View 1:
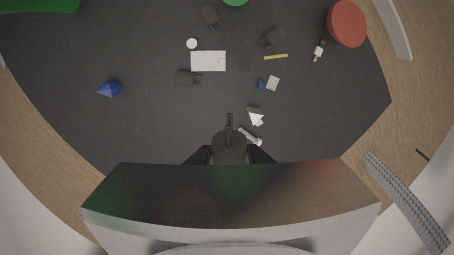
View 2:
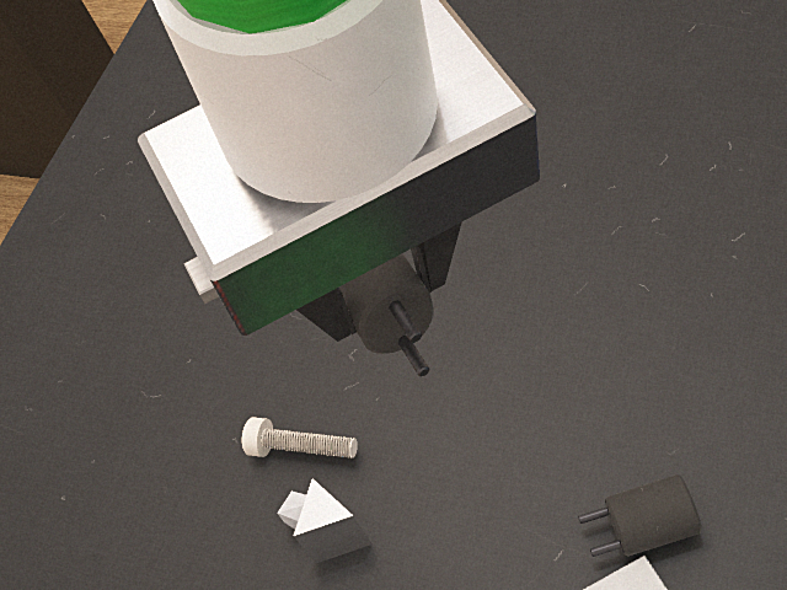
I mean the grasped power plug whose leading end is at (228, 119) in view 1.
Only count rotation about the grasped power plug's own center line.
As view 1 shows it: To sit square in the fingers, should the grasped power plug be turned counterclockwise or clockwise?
counterclockwise

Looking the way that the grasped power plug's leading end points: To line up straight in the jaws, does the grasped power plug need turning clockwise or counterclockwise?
clockwise

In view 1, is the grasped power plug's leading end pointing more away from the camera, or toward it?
toward
